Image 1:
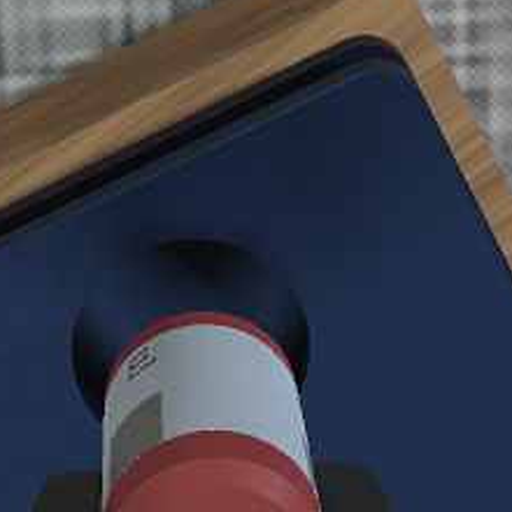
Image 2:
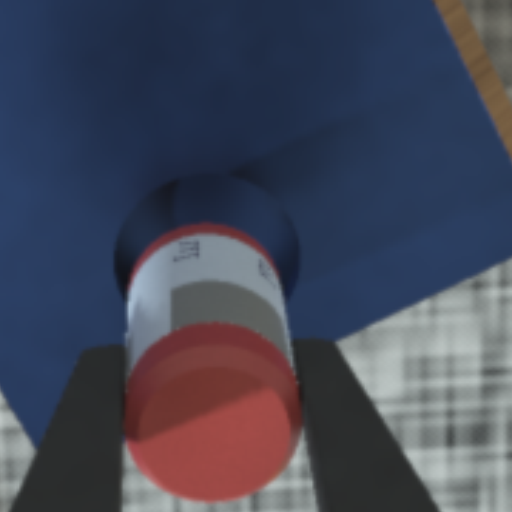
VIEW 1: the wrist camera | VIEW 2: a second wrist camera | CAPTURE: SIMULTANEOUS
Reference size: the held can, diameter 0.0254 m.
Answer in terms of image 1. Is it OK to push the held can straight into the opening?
Yes. It's lined up and straight, so slide it straight in.
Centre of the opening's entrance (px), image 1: (191, 350)
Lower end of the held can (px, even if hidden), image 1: (200, 392)
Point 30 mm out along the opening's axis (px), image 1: (199, 480)
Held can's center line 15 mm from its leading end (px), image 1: (205, 457)
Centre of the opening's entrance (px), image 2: (207, 260)
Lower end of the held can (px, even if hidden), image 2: (204, 286)
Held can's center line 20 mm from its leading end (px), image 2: (209, 358)
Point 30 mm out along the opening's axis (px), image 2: (215, 364)
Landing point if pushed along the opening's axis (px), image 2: (202, 256)
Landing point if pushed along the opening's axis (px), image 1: (197, 355)
